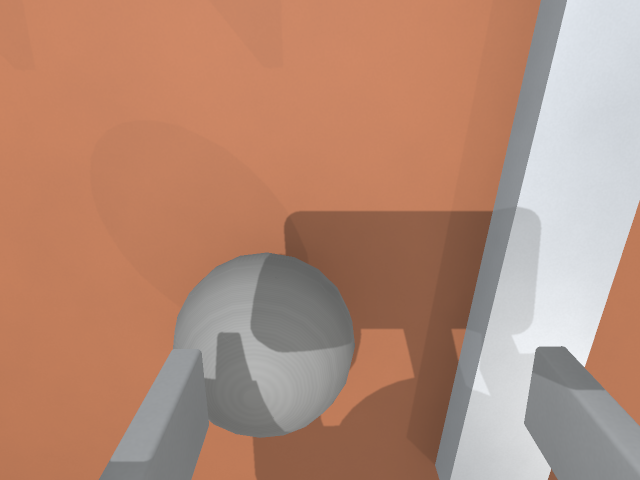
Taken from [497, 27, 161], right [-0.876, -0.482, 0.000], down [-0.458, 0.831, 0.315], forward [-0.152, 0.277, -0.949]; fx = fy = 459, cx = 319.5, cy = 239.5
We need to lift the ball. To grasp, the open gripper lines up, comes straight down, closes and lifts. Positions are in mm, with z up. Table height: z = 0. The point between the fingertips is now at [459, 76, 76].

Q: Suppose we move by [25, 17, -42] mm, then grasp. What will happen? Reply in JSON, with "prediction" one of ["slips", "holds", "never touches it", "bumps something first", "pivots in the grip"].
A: {"prediction": "holds"}

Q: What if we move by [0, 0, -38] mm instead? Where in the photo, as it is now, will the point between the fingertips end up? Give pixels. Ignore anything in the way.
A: [354, 305]

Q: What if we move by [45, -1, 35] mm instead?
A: [97, 401]

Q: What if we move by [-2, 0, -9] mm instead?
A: [369, 363]

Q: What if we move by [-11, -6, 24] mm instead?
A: [454, 471]
